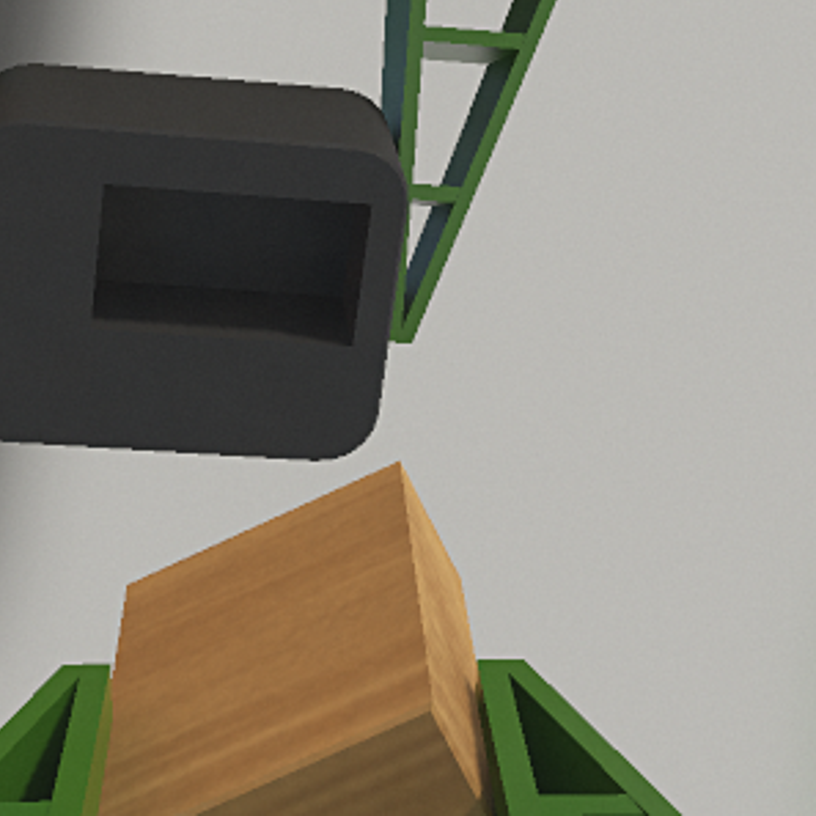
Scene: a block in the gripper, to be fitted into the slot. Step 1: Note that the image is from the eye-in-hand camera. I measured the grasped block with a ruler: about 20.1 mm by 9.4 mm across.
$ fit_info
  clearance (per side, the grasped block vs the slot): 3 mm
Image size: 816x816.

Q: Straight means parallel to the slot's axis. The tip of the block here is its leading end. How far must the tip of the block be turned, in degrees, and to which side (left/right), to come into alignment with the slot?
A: 3 degrees, left

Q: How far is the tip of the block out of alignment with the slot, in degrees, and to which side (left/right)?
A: 3 degrees, right

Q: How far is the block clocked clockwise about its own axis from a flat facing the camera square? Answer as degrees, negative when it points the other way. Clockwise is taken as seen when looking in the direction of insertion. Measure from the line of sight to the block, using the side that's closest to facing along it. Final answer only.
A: -25

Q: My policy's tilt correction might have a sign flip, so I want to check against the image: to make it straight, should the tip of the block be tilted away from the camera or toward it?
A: The tip should be tilted toward the camera.

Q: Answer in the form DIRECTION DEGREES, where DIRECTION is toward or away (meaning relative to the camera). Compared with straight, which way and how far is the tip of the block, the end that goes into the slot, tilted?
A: away 6

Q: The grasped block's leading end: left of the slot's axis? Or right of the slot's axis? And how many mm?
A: Right, 2.4 mm

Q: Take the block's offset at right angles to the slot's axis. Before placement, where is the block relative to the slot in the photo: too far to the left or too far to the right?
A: It's too far to the right.

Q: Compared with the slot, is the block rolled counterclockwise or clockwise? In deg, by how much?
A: Counterclockwise, 32°

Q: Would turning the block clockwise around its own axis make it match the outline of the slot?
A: Yes

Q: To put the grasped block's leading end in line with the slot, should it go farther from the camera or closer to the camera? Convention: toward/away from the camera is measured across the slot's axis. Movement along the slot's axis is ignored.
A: Farther

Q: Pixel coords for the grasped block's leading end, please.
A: [293, 579]

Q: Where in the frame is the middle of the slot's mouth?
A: [230, 266]

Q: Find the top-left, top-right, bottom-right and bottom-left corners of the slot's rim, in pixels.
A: [103, 184], [372, 204], [352, 346], [90, 328]

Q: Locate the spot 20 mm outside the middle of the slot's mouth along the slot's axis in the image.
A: [239, 366]

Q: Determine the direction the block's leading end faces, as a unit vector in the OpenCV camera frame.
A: [-0.01, -0.20, 0.98]

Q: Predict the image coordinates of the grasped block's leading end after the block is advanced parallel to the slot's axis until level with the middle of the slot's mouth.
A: [248, 204]

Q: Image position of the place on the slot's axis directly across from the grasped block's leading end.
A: [266, 664]

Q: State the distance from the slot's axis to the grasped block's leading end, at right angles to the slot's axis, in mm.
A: 6.8 mm

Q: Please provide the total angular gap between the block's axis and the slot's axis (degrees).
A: 7°
